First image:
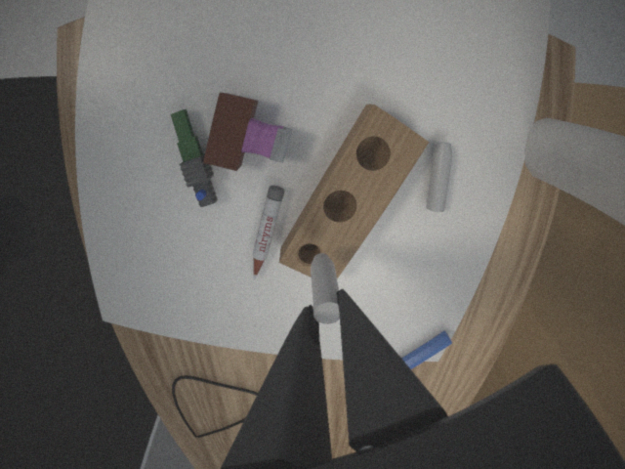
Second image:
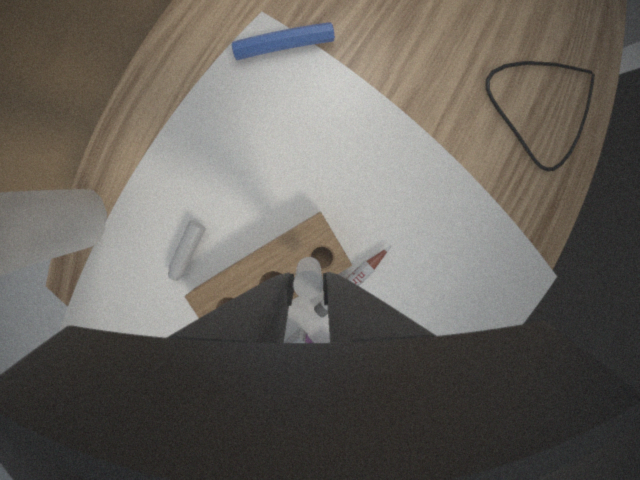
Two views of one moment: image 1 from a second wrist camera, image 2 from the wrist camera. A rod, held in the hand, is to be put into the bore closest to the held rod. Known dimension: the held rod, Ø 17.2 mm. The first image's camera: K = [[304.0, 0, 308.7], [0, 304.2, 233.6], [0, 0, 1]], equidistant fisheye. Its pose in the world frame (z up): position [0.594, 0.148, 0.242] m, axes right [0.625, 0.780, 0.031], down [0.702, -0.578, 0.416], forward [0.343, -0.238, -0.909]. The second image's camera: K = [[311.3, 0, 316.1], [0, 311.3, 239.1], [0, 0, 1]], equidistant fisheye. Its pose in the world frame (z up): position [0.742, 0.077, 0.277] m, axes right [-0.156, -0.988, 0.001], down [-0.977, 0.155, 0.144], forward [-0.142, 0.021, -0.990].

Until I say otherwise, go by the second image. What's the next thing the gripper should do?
Tilt the rod's back end 2° down in the image, pivoting on its tip. Move the rod 1.03 cm right and 0.18 cm up in the image. Then guide it straight in.
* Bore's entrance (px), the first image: (309, 254)
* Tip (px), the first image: (321, 260)
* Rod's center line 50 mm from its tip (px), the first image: (327, 304)
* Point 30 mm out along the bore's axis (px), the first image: (311, 274)
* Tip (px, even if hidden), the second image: (308, 265)
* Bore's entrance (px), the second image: (321, 258)
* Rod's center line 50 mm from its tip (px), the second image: (308, 281)
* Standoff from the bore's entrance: 2.07 cm
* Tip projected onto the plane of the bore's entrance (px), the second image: (309, 260)
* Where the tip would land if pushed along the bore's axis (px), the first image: (319, 247)
